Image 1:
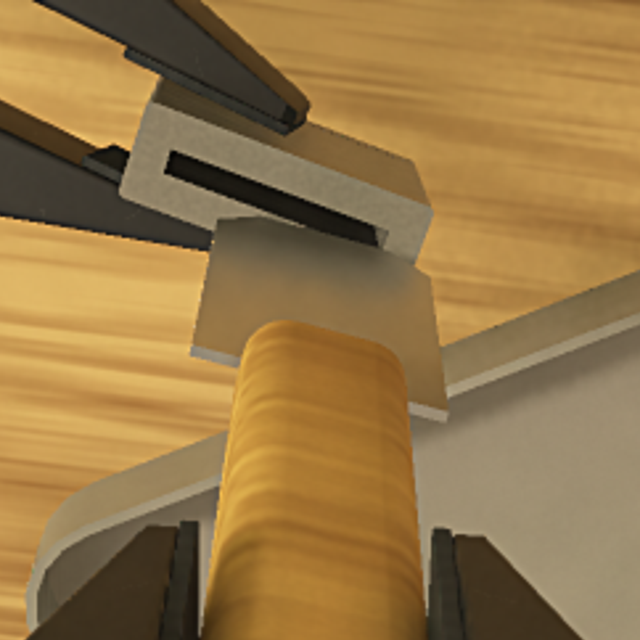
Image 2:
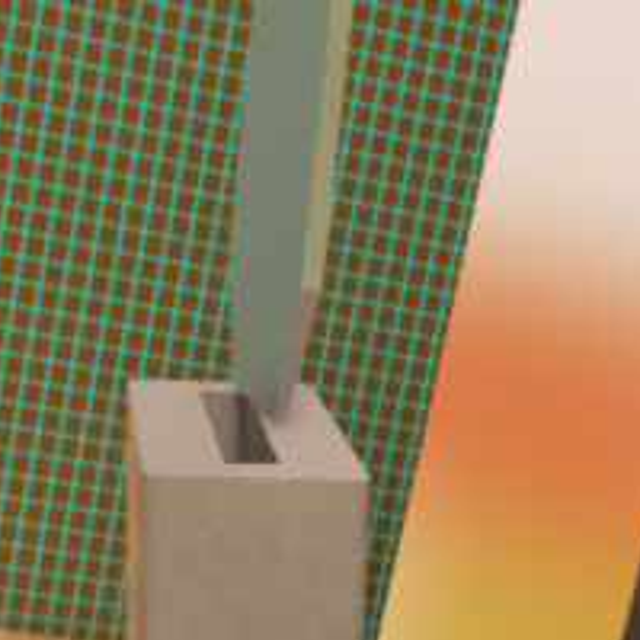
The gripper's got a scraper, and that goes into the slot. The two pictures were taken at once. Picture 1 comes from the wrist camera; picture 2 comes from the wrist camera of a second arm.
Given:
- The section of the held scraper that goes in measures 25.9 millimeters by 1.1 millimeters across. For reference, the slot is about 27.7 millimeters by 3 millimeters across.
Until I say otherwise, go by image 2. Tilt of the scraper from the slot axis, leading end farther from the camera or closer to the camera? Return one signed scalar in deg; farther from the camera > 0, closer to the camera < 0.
0
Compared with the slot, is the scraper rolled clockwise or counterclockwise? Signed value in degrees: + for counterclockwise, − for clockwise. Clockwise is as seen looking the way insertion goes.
5
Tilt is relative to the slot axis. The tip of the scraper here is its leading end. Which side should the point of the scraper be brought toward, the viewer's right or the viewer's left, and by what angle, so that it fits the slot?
The viewer's right, 5°
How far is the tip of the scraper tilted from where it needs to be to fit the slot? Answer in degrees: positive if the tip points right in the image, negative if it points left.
-5°
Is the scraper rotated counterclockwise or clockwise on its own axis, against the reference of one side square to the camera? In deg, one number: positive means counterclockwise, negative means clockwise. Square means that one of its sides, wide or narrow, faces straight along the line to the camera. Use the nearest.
10
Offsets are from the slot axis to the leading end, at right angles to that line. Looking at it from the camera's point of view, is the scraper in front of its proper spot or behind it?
behind
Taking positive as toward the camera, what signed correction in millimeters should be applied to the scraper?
+7 mm
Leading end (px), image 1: x=323, y=235
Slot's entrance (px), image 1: x=277, y=202
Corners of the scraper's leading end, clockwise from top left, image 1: x=261, y=216, x=386, y=250, x=385, y=254, x=260, y=220
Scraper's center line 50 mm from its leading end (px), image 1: x=320, y=361
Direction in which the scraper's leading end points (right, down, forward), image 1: [-0.01, -0.48, 0.88]
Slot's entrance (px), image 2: x=236, y=424
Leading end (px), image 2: x=257, y=403
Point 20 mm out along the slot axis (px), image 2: x=244, y=56
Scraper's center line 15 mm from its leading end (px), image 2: x=284, y=142
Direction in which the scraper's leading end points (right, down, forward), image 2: [-0.12, 0.94, 0.33]
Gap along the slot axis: 0 mm
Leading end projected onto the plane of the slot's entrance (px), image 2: x=257, y=408
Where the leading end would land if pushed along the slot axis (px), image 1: x=323, y=234
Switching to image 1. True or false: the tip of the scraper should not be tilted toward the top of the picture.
True
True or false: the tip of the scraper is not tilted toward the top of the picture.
False
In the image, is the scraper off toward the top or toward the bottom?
Bottom
